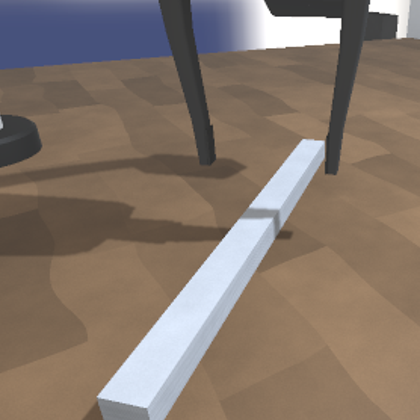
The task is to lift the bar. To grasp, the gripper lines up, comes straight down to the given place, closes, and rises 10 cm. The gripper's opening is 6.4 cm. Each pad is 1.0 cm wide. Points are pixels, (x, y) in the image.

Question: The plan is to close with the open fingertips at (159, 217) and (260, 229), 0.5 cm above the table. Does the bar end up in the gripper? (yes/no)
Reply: no
